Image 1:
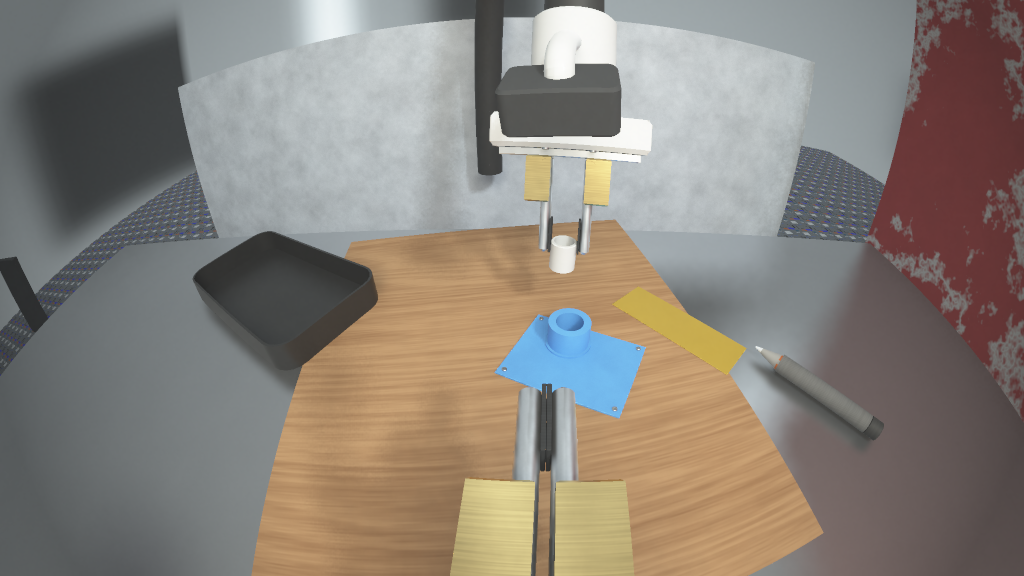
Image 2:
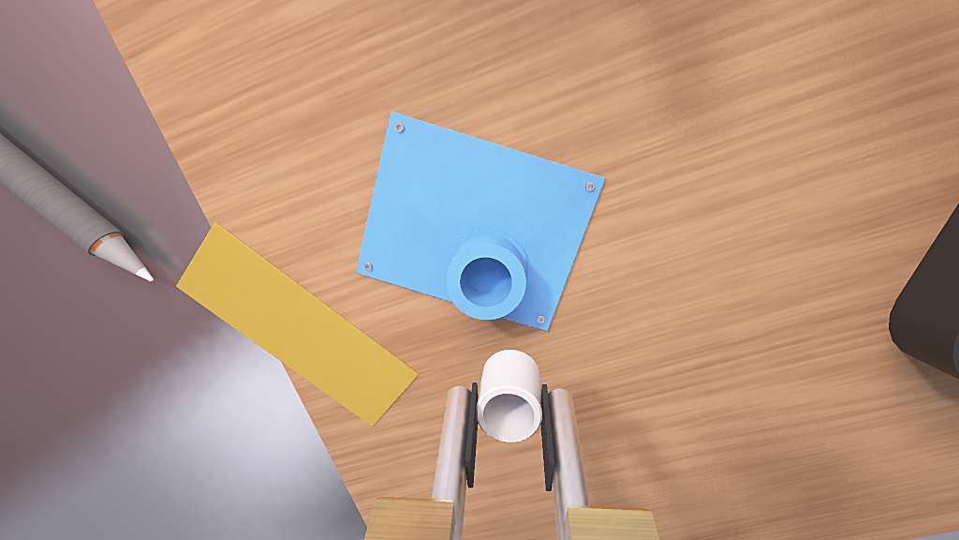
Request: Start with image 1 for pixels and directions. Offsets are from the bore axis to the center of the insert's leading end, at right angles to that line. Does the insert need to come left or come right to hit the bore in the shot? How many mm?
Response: Right, 9.9 mm
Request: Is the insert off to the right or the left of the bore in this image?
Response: The left
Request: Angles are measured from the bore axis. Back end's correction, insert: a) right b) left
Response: b
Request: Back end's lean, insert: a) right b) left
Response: a
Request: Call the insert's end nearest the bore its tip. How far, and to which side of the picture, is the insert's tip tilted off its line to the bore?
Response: 2° to the left
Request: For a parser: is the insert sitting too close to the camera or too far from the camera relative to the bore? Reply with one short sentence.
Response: It is too far from the camera.
